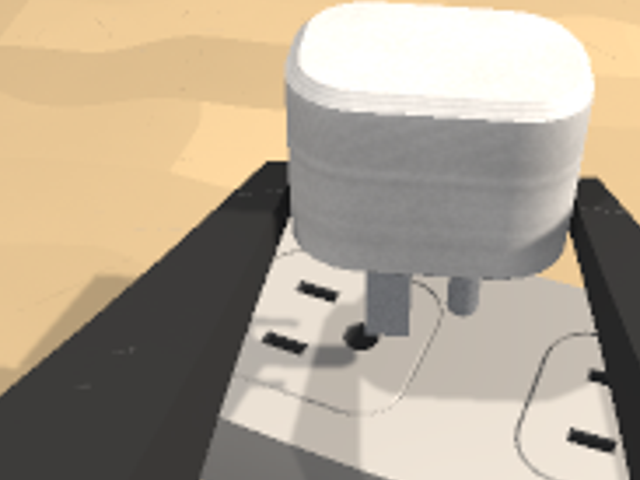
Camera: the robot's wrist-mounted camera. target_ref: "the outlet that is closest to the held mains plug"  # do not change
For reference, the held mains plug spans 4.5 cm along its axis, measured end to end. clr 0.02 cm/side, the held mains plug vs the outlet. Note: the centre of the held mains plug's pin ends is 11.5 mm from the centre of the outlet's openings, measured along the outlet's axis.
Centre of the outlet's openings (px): [328, 326]
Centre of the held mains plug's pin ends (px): [423, 305]
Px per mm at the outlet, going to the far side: 4.5
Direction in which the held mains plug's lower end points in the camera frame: [-0.07, 0.79, 0.61]
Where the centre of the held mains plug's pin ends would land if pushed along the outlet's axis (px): [421, 353]
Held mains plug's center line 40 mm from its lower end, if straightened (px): [434, 84]
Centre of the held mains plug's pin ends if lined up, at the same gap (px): [325, 277]
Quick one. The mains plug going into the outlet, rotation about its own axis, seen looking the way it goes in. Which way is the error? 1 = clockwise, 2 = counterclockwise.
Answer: 2
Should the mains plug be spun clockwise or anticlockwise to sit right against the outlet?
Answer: clockwise
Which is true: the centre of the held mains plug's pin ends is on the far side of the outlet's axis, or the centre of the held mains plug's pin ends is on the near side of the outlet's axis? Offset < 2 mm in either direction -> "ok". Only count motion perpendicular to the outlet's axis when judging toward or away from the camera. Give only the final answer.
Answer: Near side
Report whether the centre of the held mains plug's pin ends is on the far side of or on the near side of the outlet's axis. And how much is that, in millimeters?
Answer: Near side, 6.1 mm
